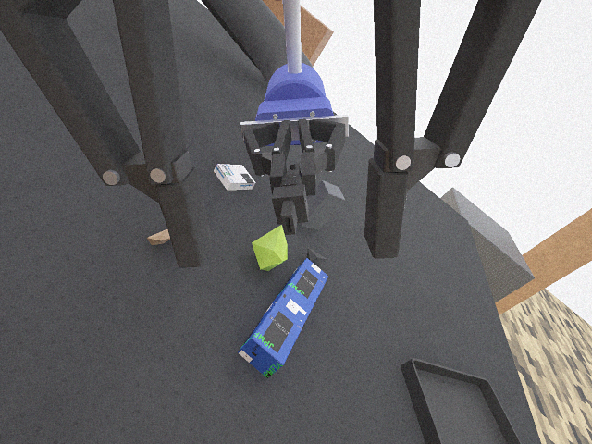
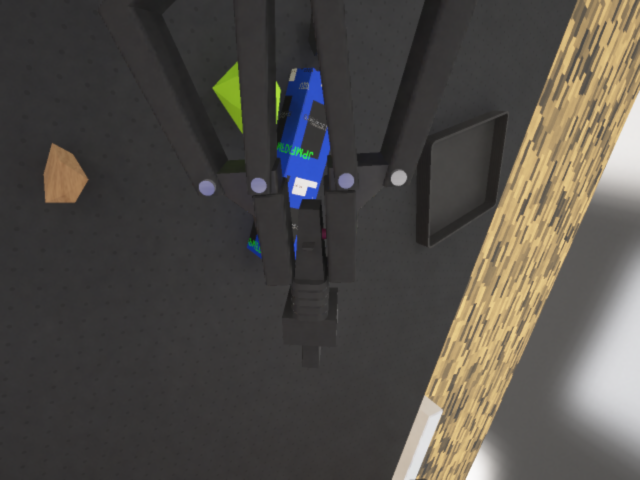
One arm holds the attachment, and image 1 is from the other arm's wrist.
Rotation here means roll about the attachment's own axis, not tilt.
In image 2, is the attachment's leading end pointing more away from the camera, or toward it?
away
